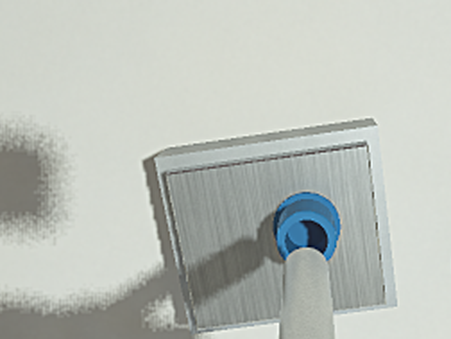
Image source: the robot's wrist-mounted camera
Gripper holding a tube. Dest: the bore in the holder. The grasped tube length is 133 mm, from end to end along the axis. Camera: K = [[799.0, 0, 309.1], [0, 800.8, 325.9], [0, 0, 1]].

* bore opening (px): [306, 241]
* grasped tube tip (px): [306, 269]
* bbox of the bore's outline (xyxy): [284, 219, 328, 262]
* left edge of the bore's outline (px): [284, 241]
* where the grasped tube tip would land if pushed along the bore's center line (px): [306, 237]
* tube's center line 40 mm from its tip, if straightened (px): [305, 315]

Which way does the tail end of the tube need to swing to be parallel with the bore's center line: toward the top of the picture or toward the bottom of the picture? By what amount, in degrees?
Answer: up, 0.9°

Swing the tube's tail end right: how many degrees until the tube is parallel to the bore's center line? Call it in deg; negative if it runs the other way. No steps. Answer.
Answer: -0.5
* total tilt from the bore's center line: 1.1°
